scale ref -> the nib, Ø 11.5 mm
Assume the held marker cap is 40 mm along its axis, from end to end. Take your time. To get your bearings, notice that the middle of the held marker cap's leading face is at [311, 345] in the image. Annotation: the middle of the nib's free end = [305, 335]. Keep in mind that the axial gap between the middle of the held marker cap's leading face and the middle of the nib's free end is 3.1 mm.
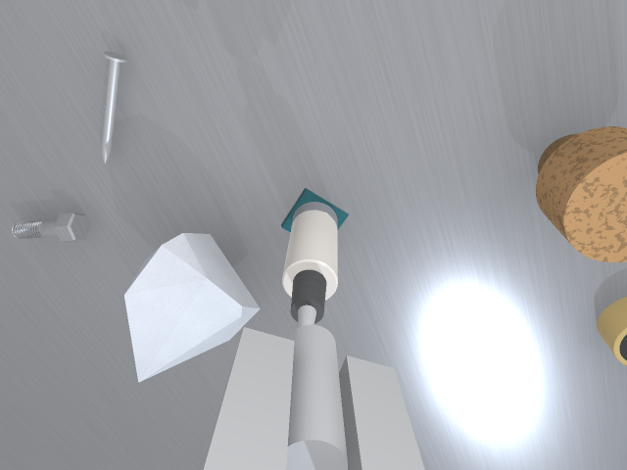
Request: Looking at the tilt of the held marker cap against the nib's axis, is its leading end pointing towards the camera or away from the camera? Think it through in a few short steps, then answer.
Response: If it were straight, the held marker cap would be seen about 46° from end-on
It's seen about 35° from end-on
Its rear end leans 46 - 35 = 11° towards the camera, so its leading end points away from the camera
So: Away
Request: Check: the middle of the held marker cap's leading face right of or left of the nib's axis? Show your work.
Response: Leading end at [311, 345], nib at [305, 335]
Gap along the axis ≈ 3.1 mm
Pushed straight on, it lands at [311, 337]
Its miss has a component of 6.8 px right
Scale that way ≈ 3.45 px/mm
Offset = 6.8 / 3.45 = 2.0 mm
So: Right
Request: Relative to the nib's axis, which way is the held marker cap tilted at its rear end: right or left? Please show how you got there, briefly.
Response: Leading end at [311, 345]
30 mm back along its center line: [311, 428]
If it were straight, that would be at [304, 446]
The difference has a component of 5.4 px right
At about 4.61 px/mm, that's 5.4 / 4.61 = 1.2 mm
Its rear end leans asin(1.2 / 30) = 2° that way, so its leading end points left
So: Right
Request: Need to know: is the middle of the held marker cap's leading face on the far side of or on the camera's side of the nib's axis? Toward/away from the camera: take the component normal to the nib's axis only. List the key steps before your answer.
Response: Leading end at [311, 345], nib at [305, 335]
Gap along the axis ≈ 3.1 mm
Pushed straight on, it lands at [311, 337]
Its miss has a component of 1.7 px away from the camera
Scale that way ≈ 2.5 px/mm
Offset = 1.7 / 2.5 = 0.7 mm
So: Far side
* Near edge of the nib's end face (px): [305, 330]
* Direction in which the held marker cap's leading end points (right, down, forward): [0.00, -0.35, 0.94]
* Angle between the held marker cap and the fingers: 0 degrees
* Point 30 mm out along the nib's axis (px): [296, 431]
